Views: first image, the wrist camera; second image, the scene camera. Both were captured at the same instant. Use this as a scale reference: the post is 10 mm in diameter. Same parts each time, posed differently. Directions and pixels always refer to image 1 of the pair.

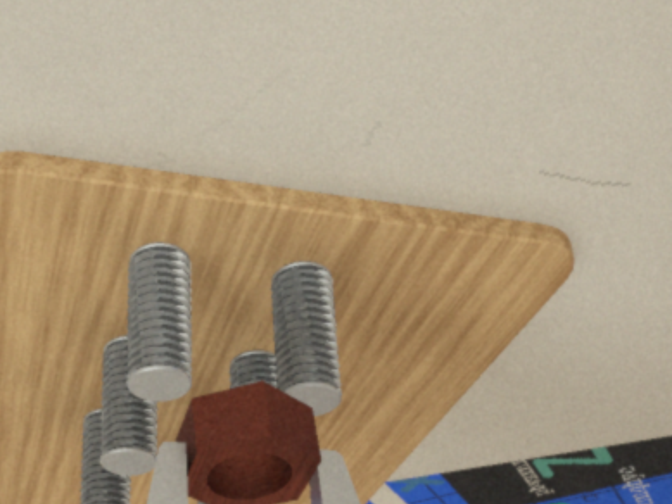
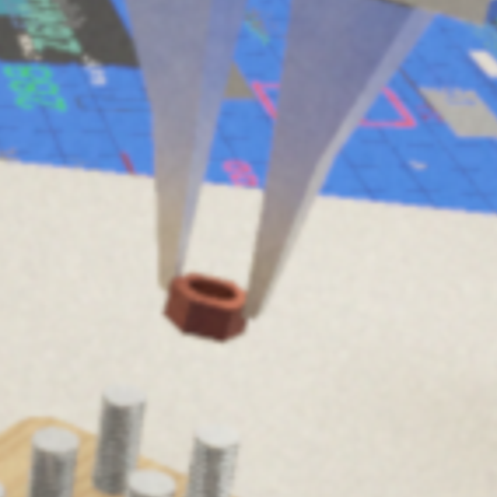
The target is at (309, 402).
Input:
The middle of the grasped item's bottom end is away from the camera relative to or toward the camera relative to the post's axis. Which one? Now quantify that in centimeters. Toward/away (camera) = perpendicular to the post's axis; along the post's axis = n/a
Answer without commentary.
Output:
2.0 cm toward

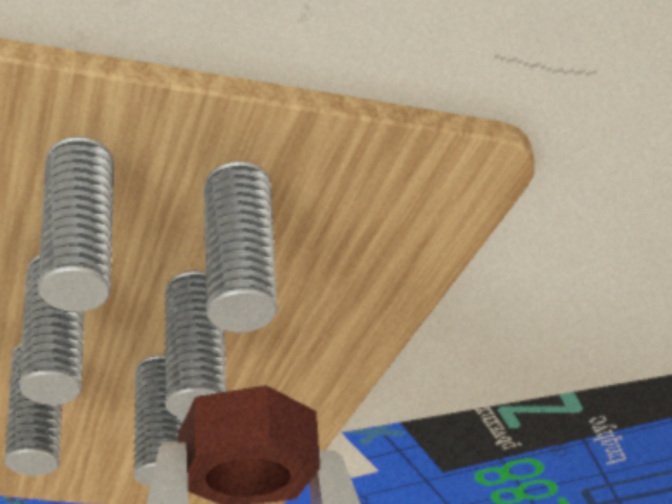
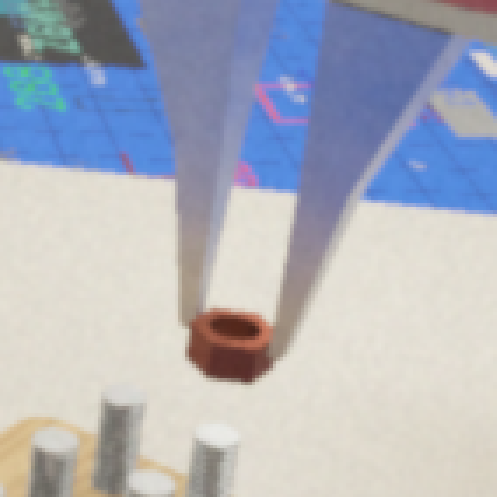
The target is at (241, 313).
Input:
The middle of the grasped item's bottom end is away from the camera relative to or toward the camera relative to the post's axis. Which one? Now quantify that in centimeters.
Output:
0.0 cm

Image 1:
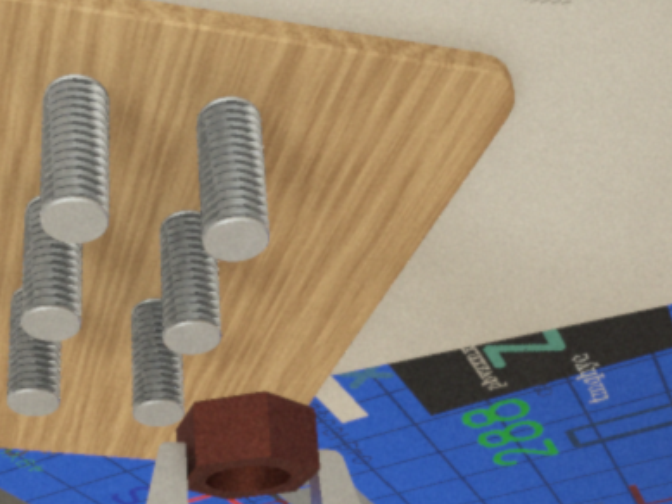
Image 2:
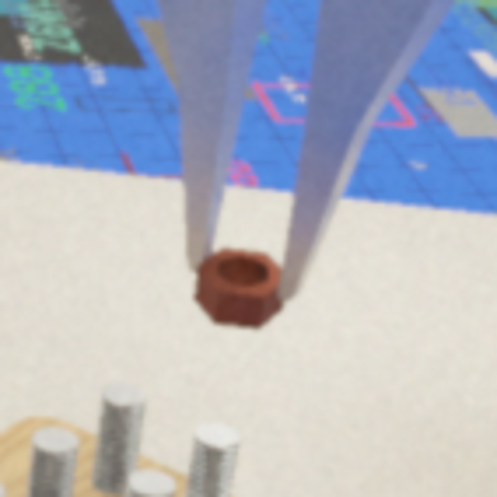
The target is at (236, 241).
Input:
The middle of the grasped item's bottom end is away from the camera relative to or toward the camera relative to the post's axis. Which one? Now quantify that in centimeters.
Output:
0.2 cm toward

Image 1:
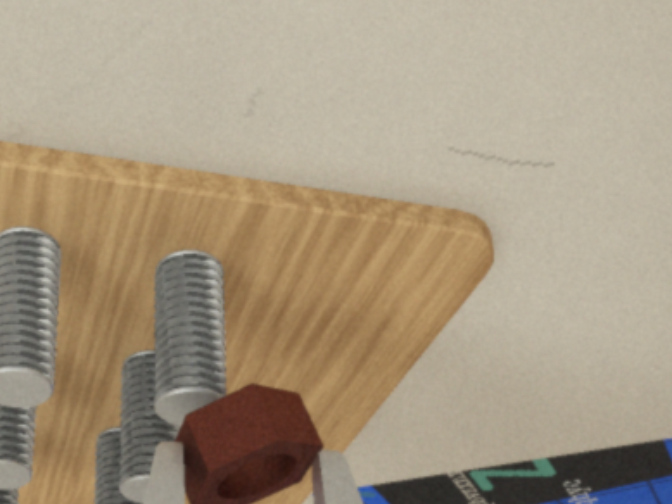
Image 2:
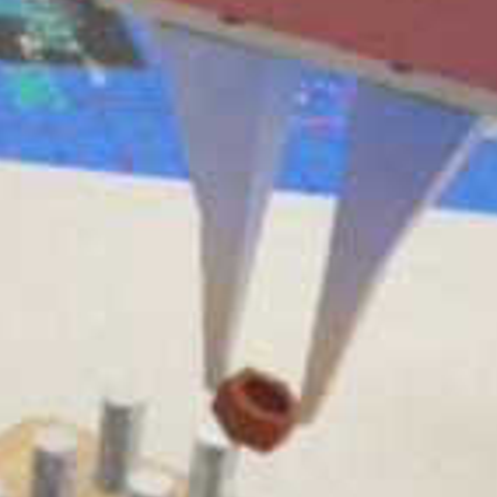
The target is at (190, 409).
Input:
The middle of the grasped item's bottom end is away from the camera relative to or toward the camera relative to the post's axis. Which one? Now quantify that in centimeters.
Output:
0.2 cm toward

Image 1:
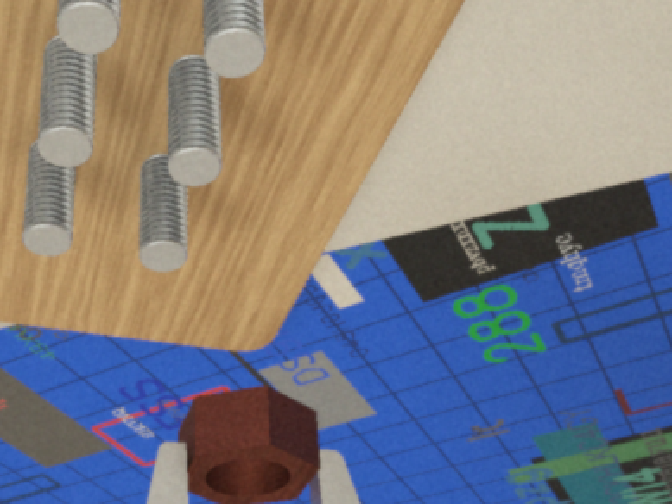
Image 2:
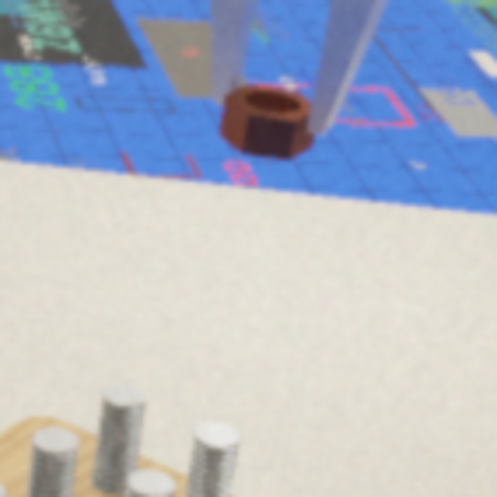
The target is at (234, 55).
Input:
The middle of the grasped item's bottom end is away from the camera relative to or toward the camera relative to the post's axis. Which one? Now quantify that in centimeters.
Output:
0.0 cm

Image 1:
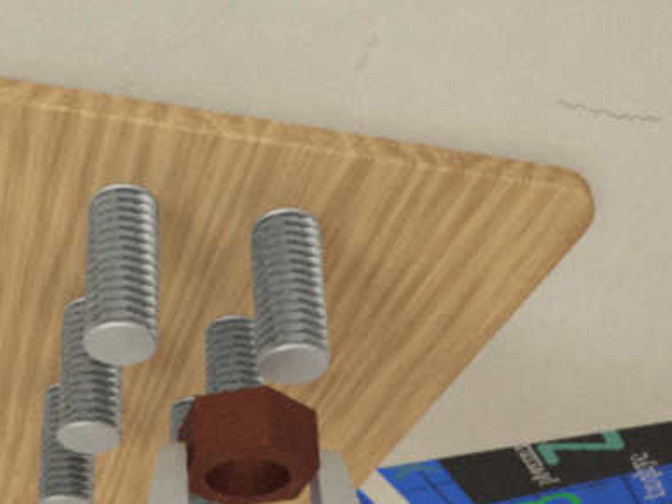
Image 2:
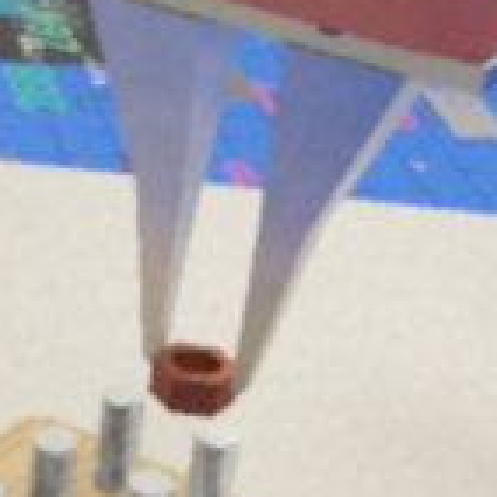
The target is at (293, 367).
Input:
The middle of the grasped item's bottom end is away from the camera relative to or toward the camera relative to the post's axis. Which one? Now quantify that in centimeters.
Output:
0.0 cm
